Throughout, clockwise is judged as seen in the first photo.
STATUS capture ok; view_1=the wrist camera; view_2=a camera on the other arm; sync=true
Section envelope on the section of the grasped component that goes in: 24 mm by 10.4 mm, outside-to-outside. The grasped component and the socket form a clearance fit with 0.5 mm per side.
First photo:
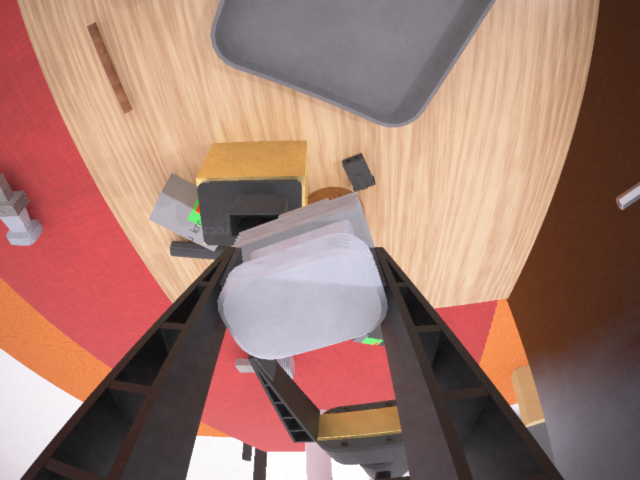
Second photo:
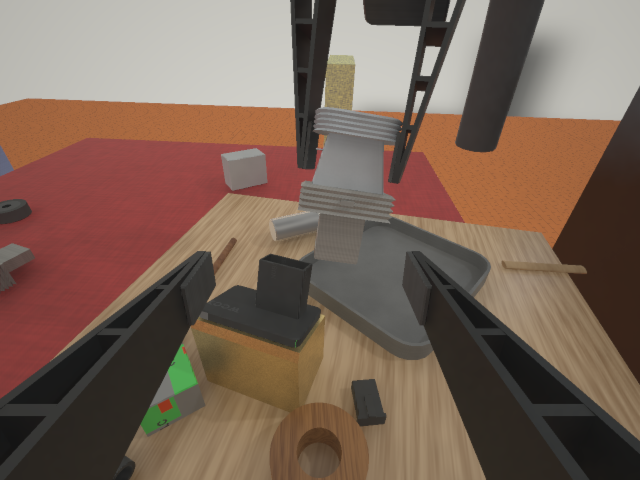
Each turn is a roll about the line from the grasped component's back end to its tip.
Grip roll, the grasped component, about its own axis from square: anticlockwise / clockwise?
Anticlockwise
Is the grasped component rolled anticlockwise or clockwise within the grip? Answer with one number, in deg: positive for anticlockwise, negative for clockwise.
20
